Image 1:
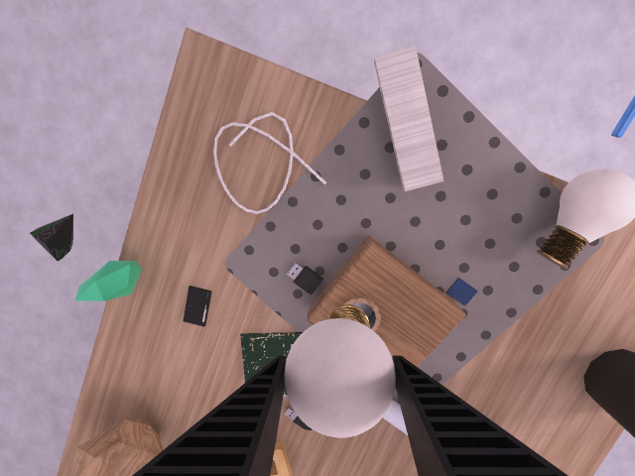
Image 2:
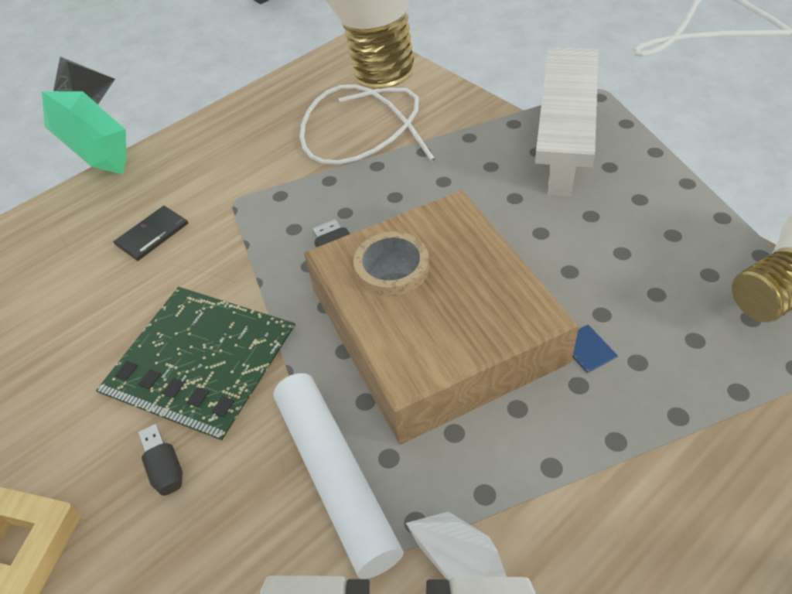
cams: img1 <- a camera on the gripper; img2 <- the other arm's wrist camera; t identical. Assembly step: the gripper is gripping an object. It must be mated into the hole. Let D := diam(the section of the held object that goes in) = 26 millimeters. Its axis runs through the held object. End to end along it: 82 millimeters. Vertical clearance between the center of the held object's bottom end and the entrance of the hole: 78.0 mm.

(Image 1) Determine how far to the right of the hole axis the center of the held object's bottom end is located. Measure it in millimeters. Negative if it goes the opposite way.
-7.8

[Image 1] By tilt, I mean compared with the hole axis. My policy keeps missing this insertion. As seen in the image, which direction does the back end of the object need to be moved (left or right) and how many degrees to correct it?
Right, 5 degrees

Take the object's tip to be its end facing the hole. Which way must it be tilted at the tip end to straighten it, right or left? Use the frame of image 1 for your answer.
left

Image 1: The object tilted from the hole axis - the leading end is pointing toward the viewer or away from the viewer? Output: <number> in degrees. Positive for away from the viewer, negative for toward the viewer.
1

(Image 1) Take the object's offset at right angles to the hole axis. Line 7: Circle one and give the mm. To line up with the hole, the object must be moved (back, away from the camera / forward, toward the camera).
Back, away from the camera, 30.4 mm

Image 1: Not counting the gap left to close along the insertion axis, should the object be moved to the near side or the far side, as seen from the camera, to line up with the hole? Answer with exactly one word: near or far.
far
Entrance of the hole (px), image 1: [359, 318]
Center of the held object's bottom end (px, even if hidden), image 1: [348, 323]
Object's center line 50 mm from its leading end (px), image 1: [340, 366]
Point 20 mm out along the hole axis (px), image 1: [360, 328]
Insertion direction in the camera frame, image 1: [0.07, -0.18, 0.98]
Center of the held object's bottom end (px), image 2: [384, 72]
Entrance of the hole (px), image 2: [390, 258]
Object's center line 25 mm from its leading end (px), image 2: [374, 14]
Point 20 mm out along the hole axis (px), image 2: [387, 228]
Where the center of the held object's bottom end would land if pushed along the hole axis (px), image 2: [398, 212]
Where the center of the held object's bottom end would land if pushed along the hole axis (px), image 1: [347, 284]

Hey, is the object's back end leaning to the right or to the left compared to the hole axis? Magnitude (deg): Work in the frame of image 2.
Left, 4°

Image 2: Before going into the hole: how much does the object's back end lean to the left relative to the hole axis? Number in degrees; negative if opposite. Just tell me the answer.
4

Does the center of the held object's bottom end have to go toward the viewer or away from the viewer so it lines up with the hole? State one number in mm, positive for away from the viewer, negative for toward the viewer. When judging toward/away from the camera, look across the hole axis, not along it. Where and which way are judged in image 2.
-30.7
